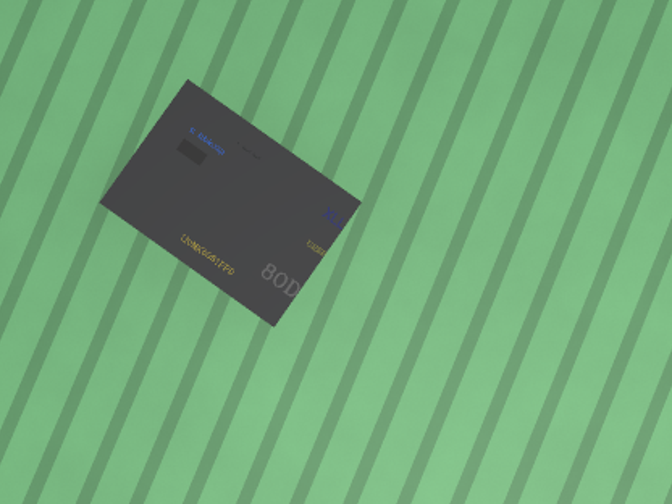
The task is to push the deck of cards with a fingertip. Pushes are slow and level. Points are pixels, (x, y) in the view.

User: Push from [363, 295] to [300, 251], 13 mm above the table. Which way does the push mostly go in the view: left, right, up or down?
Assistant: left

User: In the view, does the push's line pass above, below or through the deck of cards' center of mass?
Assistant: Through it

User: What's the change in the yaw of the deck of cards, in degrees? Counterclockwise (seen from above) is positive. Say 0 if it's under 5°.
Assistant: 0
